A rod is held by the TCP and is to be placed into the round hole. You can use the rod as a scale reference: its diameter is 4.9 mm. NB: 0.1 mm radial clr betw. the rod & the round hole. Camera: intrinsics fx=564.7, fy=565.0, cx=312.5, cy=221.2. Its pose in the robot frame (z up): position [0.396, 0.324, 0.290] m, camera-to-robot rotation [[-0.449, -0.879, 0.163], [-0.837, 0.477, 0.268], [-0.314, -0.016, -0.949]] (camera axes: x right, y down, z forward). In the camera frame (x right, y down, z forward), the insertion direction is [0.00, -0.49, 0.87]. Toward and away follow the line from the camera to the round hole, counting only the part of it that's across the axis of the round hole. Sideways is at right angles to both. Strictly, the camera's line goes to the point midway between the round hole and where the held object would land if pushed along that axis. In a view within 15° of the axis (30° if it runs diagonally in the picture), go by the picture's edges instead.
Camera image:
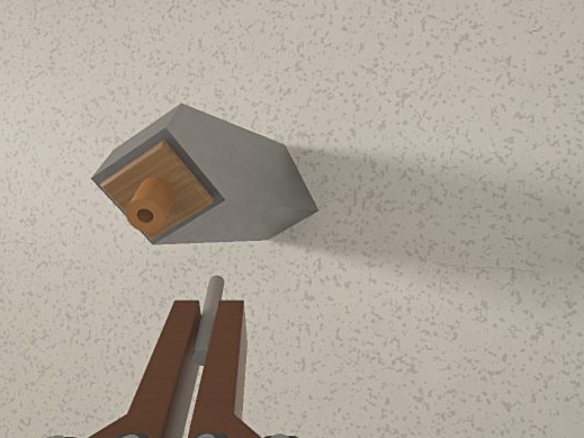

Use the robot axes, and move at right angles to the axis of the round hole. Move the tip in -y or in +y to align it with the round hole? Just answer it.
+y

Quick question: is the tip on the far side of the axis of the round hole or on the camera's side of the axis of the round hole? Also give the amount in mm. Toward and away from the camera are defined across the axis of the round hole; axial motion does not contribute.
10.4 mm to the far side

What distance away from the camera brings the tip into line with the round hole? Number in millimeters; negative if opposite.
-10.4

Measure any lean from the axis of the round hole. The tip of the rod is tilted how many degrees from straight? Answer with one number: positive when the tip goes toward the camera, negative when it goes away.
-8°

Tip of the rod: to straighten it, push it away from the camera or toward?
Toward

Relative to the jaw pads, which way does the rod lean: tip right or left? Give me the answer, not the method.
left

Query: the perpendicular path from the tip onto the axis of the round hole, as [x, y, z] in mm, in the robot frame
[24.1, 7.2, 17.1]

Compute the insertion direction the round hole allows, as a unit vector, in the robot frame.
[0.58, 0.00, -0.82]

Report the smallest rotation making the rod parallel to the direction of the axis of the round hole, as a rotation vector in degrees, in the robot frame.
[-5, -4, -4]

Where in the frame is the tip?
(216, 281)

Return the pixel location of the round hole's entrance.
(145, 215)

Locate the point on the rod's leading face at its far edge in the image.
(214, 288)

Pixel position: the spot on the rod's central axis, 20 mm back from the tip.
(210, 314)

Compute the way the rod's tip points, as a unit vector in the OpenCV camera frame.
[-0.06, -0.39, 0.92]

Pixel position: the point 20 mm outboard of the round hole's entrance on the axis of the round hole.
(127, 249)

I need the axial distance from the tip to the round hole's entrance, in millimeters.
7.0

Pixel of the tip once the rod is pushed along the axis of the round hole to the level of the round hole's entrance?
(219, 269)
